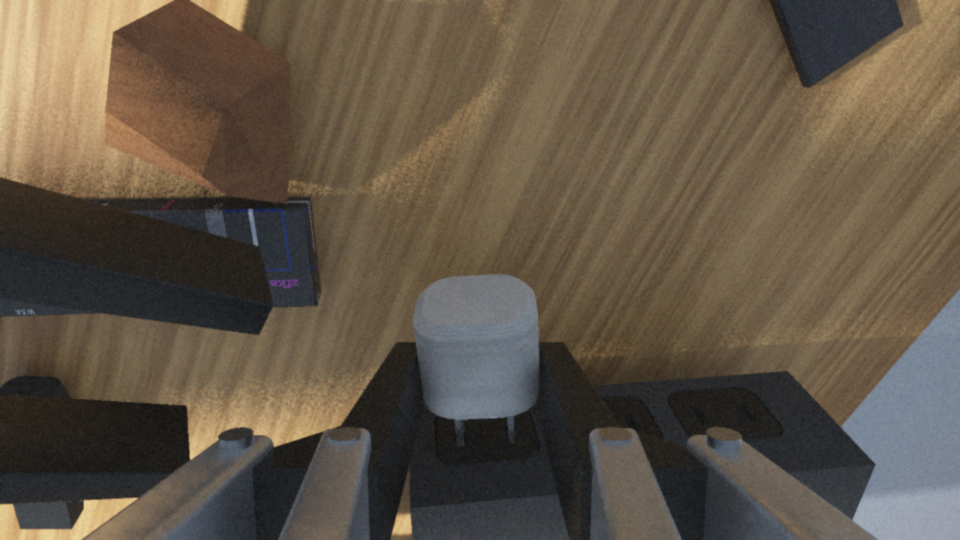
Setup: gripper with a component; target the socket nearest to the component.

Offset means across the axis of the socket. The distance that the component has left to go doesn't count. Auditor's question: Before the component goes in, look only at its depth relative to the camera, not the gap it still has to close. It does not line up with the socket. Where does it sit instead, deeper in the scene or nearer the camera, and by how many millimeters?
Nearer the camera, 1.9 mm
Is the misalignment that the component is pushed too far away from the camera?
No
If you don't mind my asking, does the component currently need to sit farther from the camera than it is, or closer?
farther
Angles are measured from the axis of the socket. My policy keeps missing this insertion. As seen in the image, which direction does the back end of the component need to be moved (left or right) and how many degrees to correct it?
Right, 4 degrees
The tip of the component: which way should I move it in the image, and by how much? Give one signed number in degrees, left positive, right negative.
4°
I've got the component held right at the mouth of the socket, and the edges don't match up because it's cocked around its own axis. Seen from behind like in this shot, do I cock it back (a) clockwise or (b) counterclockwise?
b
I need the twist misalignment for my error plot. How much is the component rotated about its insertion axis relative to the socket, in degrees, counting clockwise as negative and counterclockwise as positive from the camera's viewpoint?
-6°
